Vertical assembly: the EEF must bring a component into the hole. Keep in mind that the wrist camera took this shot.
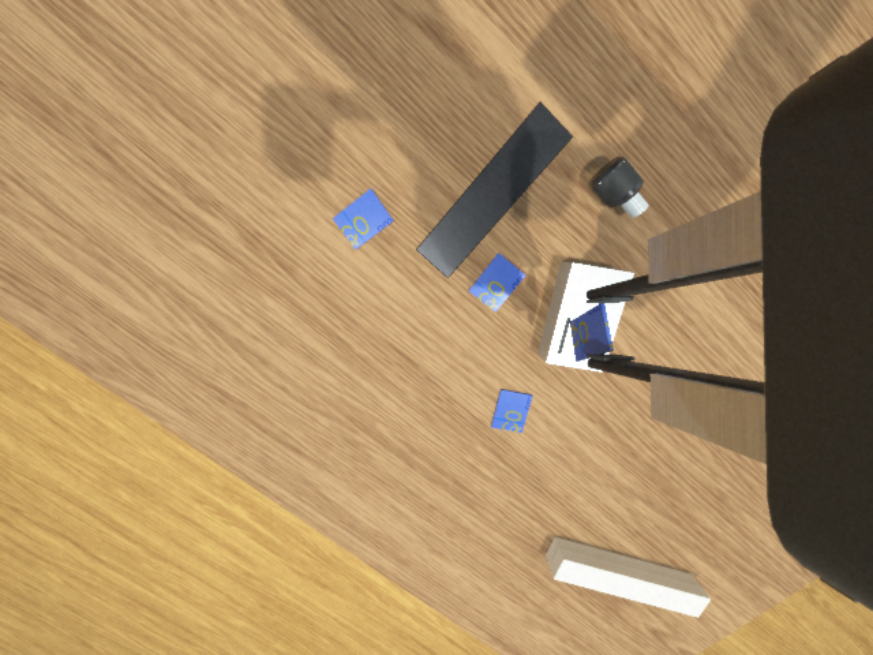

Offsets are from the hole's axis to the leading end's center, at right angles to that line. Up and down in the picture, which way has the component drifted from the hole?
Up
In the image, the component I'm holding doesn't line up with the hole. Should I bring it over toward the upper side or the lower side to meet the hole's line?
lower
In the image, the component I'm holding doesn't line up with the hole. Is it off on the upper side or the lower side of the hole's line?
upper
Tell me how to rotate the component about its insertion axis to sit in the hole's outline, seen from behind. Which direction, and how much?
Clockwise, 10.1 degrees
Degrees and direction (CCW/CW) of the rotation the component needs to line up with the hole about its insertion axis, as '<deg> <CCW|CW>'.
10.1 CW
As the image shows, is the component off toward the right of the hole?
No
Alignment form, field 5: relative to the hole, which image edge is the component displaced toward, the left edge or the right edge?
Left edge
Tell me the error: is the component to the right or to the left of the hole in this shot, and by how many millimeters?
To the left, 2.1 millimeters
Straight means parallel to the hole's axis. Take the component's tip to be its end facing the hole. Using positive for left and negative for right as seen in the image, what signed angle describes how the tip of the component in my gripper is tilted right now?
5.2°
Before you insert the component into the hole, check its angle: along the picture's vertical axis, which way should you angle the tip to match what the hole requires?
Up
